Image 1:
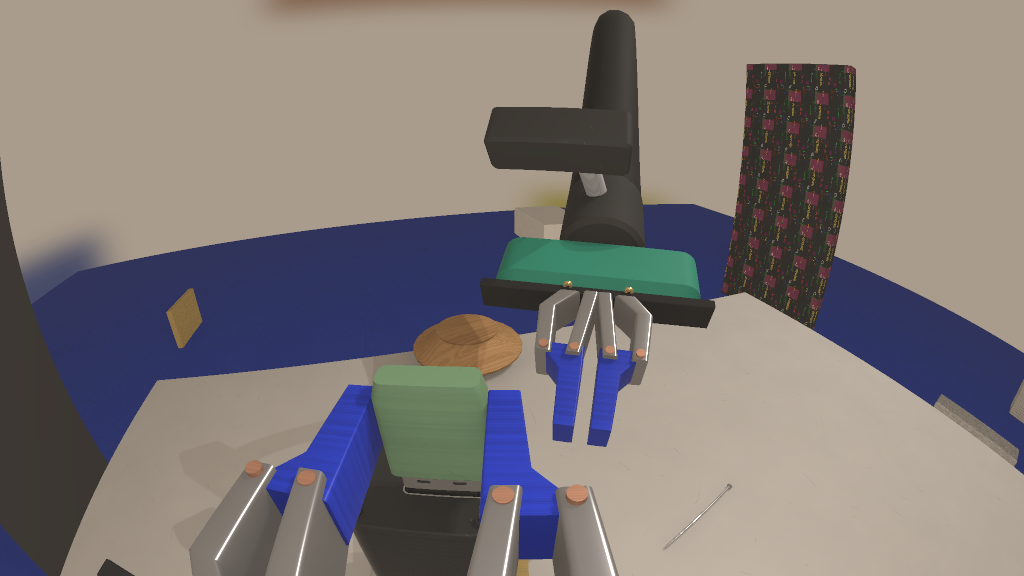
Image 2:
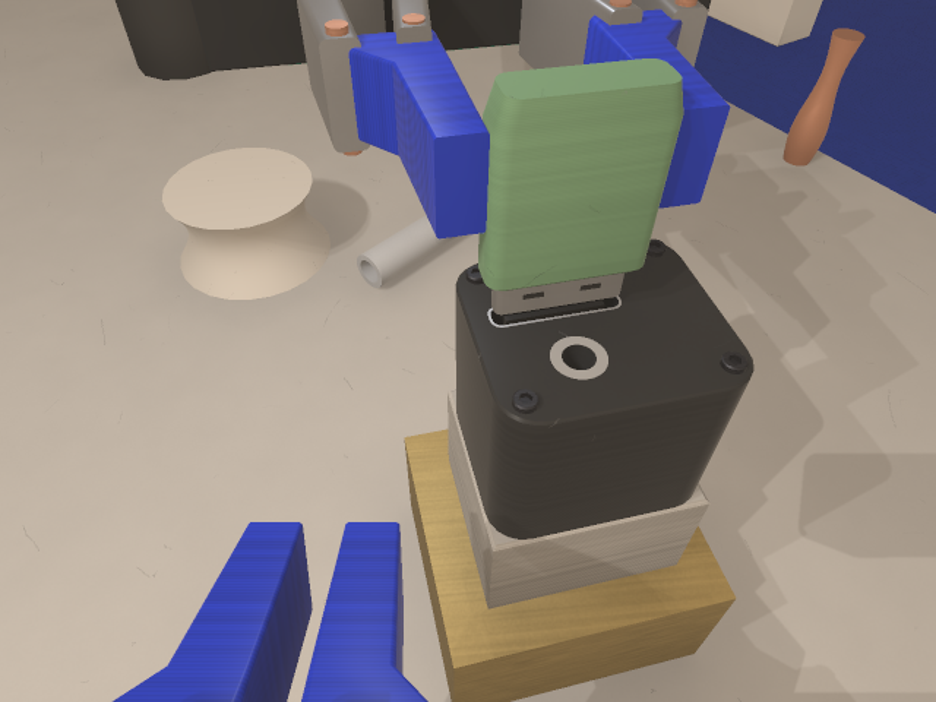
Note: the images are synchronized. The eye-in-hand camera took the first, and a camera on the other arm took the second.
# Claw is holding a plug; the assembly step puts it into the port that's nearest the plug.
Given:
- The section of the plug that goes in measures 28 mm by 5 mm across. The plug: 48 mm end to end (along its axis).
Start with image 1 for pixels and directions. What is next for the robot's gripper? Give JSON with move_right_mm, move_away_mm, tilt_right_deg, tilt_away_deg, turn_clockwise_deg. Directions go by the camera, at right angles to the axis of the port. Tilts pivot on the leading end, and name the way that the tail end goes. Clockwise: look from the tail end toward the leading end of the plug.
{"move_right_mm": -0.1, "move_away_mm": 0.0, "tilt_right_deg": 0, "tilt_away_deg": 0, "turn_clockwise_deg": 0}
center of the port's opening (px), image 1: (444, 489)
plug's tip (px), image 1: (443, 485)
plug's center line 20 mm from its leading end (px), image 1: (437, 445)
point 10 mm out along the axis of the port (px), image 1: (441, 471)
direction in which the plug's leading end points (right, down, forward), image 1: [0.00, 0.92, 0.40]
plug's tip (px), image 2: (556, 298)
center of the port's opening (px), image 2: (555, 307)
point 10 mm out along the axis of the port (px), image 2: (560, 272)
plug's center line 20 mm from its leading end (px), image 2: (567, 220)
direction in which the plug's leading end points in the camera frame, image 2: [-0.01, 0.69, 0.73]
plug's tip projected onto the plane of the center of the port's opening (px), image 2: (554, 307)
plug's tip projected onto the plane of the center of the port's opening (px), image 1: (444, 489)

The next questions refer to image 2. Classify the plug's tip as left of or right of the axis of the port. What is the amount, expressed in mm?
0.1 mm left
